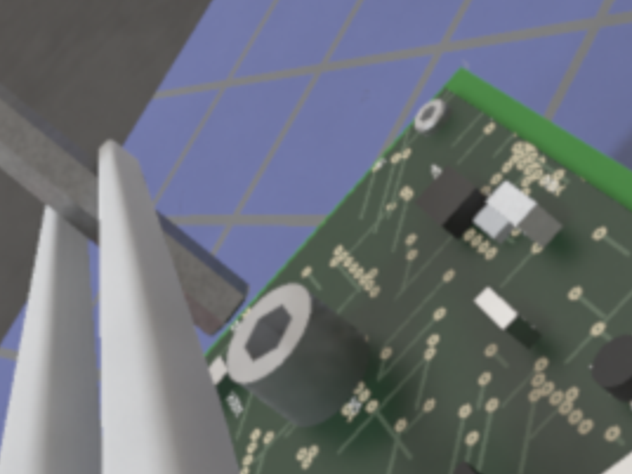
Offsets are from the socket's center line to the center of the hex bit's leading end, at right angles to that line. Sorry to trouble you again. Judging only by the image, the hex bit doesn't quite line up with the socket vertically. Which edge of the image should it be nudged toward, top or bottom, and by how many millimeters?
Top, 0.9 mm
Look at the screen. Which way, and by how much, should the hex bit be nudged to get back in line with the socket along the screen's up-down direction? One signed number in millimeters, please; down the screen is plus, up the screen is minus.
-0.9 mm
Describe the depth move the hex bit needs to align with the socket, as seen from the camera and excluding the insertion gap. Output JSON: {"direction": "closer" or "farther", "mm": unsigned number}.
{"direction": "farther", "mm": 7.4}
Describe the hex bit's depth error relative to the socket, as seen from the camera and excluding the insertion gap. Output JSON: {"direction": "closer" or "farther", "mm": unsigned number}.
{"direction": "closer", "mm": 7.4}
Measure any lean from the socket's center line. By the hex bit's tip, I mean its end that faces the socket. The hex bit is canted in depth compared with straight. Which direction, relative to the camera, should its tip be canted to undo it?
Away from the camera
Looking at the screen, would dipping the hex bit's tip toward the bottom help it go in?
No
